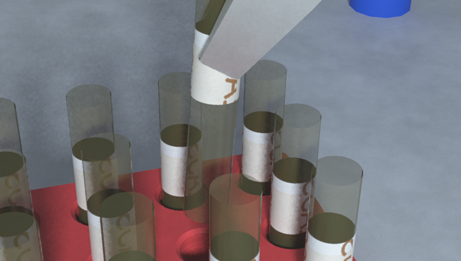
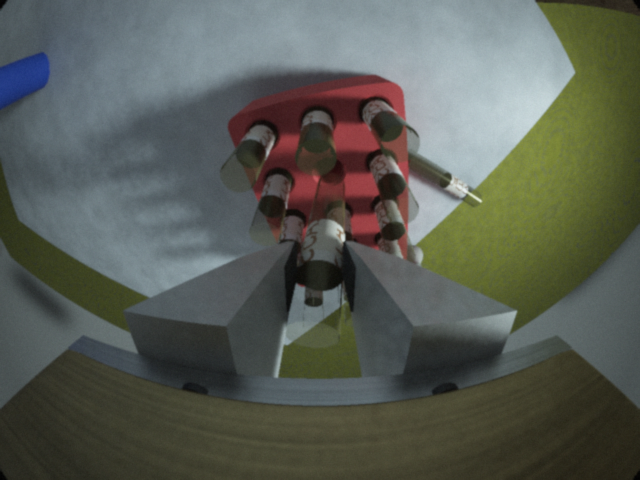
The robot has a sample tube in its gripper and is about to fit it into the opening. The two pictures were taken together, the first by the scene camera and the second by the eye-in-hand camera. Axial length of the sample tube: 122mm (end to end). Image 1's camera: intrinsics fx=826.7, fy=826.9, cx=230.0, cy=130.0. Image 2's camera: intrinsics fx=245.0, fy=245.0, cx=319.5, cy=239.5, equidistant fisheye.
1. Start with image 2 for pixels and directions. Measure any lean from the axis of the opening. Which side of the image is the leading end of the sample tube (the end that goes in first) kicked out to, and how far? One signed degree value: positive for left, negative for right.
-5°
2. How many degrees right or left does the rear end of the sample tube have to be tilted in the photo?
5° right.
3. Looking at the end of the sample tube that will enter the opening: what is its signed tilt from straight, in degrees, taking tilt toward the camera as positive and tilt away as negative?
-4°
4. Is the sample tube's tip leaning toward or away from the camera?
It's leaning away from the camera.
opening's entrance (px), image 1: [205, 246]
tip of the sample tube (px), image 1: [205, 212]
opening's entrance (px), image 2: [329, 171]
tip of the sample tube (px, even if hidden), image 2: [331, 185]
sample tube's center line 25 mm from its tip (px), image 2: [329, 201]
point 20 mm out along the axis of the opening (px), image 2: [329, 183]
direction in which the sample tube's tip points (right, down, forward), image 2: [0.09, -0.63, 0.77]
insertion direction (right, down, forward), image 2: [0.00, -0.69, 0.73]
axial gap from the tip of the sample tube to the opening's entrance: 22 mm
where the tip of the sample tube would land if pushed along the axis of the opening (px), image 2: [330, 171]
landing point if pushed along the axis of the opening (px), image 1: [205, 248]
